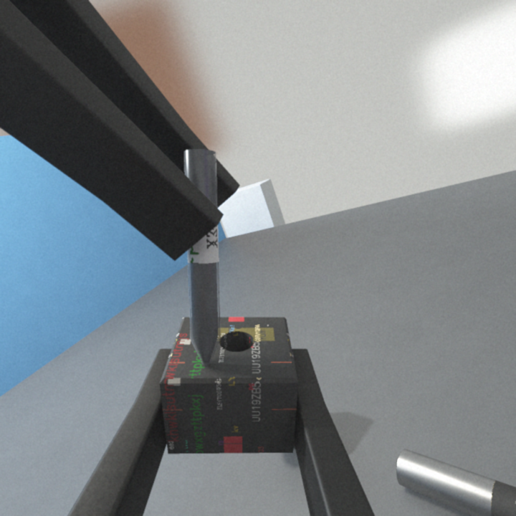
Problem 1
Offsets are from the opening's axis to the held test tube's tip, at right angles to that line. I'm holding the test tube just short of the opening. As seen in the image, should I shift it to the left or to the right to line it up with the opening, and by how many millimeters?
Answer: To the right, 11.8 mm

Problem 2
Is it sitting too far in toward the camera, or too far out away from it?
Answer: Too far in toward the camera

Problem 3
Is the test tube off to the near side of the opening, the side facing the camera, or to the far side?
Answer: near

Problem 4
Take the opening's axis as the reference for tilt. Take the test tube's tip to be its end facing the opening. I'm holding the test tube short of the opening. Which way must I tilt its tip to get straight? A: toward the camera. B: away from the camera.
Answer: B

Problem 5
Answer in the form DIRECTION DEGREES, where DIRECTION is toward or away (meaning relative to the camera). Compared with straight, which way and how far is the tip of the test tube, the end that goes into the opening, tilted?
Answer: toward 16
